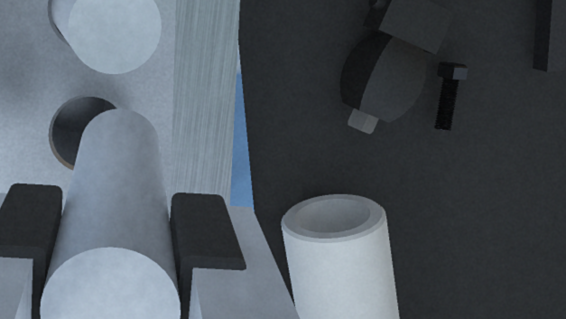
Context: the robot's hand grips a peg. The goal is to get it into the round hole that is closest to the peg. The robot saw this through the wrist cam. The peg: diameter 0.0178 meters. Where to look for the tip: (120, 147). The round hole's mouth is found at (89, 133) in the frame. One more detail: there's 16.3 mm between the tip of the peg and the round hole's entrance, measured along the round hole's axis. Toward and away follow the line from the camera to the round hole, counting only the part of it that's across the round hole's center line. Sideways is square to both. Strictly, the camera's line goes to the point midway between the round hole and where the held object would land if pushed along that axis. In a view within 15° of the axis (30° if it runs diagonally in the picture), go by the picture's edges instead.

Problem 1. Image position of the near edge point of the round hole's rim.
(72, 102)
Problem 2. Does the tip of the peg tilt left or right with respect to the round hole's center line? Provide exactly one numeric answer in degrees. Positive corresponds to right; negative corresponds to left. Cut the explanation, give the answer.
10
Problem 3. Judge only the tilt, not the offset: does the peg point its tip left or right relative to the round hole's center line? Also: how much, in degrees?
right, 10°
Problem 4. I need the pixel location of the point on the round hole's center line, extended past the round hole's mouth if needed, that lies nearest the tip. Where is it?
(99, 153)
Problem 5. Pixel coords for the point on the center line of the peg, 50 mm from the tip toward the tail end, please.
(114, 242)
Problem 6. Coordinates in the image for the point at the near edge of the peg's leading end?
(101, 112)
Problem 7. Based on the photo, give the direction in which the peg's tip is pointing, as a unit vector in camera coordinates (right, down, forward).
[0.00, -0.22, 0.98]
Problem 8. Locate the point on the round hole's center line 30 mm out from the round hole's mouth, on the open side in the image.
(109, 173)
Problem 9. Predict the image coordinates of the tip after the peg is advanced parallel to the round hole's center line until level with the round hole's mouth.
(108, 128)
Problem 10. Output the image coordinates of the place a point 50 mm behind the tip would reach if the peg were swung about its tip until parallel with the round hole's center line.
(175, 238)
